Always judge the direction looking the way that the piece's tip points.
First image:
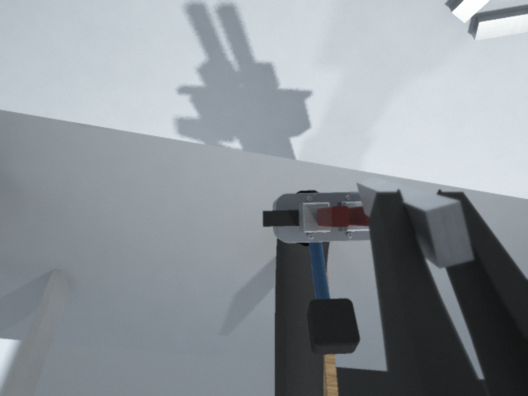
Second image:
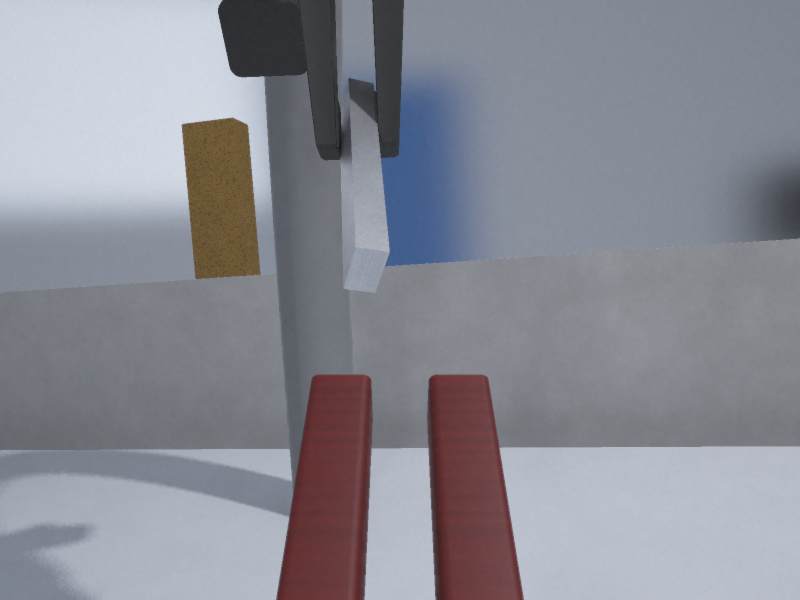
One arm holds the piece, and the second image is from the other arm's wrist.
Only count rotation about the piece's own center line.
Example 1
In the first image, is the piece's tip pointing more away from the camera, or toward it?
away

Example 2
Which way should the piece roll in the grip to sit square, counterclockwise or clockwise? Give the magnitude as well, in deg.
17° clockwise

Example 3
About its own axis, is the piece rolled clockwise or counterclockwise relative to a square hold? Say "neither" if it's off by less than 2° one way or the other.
counterclockwise
